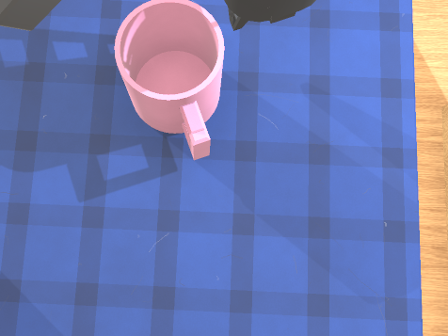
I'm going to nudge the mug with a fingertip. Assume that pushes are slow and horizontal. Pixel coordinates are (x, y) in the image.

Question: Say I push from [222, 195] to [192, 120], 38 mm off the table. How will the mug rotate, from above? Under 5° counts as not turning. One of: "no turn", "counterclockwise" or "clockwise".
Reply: no turn
